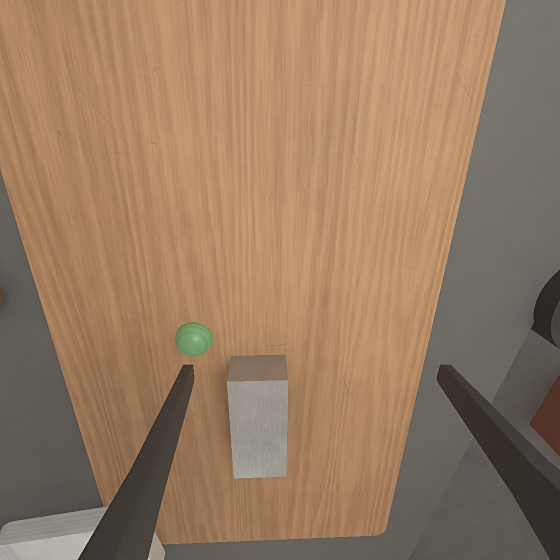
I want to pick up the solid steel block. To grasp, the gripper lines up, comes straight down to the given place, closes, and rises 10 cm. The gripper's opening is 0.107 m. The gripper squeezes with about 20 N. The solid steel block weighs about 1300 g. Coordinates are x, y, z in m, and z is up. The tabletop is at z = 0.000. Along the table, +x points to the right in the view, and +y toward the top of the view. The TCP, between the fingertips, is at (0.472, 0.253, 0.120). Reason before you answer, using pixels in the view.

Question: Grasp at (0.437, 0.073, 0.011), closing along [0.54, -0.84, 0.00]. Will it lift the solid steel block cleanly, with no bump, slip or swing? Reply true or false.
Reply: Open fingertips: (223, 416) and (286, 482)
Their height above the table: 0.011 m
Way in: clear.
The fingers overlap it by 0.022 m from their tips.
They meet a corner or a slope.
That's too steep for friction to hold.
Answer: false
